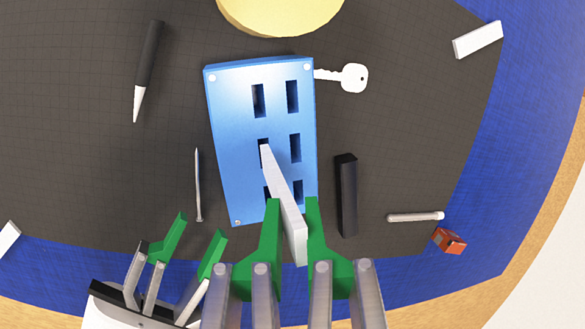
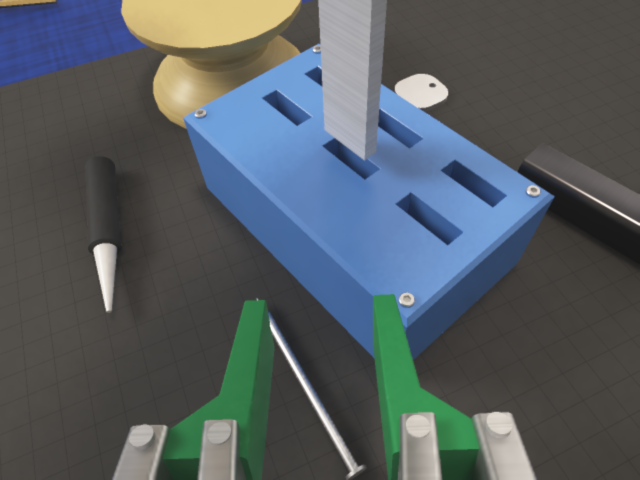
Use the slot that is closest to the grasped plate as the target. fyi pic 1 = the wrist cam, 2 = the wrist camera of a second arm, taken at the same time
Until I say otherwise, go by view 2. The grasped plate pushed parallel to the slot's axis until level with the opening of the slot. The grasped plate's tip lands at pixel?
x=349, y=157
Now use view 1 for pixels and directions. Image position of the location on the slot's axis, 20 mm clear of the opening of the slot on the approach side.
x=269, y=165
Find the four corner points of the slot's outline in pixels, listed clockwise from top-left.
x=257, y=139, x=268, y=137, x=271, y=167, x=261, y=168
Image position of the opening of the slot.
x=264, y=153
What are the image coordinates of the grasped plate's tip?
x=265, y=158
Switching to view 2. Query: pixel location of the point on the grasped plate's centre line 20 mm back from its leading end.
x=350, y=94
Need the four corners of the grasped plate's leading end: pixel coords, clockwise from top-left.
x=324, y=130, x=335, y=123, x=376, y=152, x=364, y=160
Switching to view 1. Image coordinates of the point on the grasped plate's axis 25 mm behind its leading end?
x=272, y=174
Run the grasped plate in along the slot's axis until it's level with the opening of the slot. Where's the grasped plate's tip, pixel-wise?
x=263, y=153
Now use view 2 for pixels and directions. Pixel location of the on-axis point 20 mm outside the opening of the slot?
x=351, y=113
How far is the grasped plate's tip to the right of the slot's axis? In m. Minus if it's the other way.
-0.0005
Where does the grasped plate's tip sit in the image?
x=349, y=141
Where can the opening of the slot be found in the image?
x=350, y=156
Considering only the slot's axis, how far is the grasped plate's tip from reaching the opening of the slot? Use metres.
0.0080 m
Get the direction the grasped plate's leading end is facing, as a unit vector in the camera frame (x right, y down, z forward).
[0.04, 0.57, 0.82]
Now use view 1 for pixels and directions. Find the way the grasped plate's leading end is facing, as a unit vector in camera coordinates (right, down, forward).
[-0.24, -0.41, 0.88]
